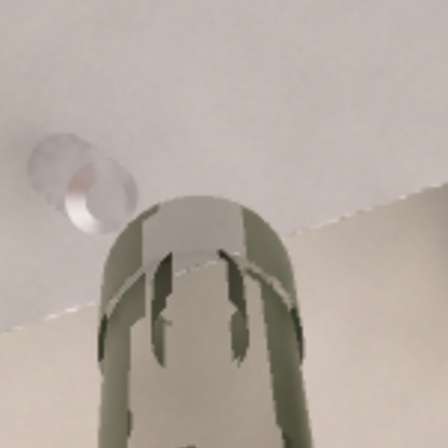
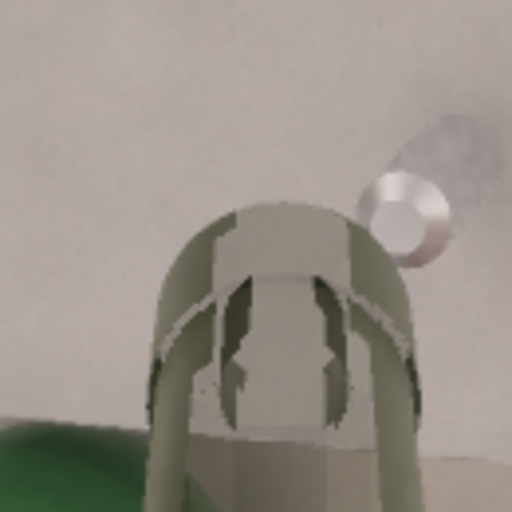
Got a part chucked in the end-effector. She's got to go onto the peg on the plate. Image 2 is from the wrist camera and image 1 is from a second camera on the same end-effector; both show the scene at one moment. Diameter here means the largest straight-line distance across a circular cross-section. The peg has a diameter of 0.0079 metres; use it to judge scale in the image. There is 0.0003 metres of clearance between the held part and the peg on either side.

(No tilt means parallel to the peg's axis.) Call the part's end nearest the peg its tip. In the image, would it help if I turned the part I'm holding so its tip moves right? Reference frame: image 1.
No
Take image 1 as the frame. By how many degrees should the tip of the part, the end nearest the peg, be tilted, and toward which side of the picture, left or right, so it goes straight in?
16° to the left
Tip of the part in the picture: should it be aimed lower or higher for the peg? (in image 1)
lower
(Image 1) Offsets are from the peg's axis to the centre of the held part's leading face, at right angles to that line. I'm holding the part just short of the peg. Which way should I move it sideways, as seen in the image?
Left.
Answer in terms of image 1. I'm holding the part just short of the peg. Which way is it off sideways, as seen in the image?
Right.
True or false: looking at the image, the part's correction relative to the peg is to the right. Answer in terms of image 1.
False
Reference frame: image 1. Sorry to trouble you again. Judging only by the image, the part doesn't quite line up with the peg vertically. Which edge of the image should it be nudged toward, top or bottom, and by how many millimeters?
Top, 2 mm
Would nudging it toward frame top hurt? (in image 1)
No
